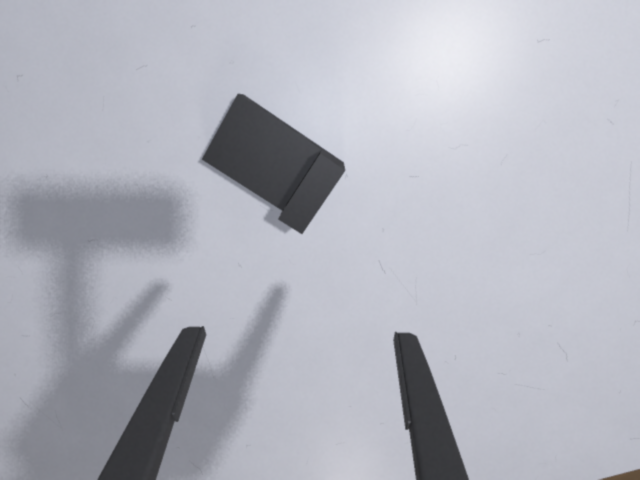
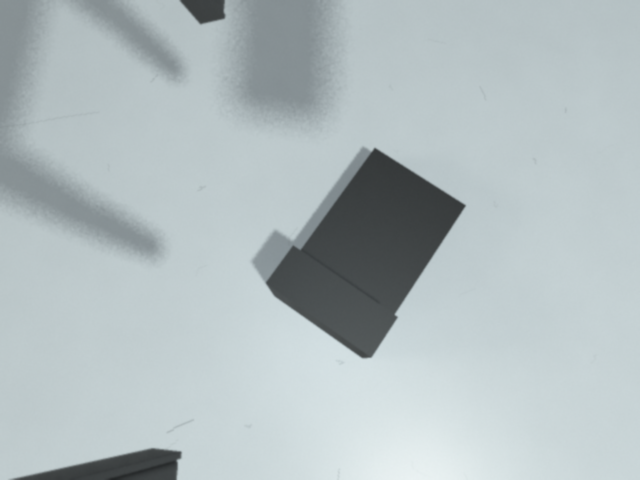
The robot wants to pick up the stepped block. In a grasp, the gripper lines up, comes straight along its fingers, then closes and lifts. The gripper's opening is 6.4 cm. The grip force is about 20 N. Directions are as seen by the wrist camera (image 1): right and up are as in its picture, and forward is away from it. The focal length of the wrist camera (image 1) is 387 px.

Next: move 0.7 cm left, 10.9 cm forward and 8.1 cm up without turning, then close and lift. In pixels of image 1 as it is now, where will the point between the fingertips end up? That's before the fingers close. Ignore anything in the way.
(298, 160)

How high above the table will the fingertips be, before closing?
2.2 cm

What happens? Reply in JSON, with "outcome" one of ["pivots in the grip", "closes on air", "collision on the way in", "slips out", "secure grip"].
{"outcome": "secure grip"}
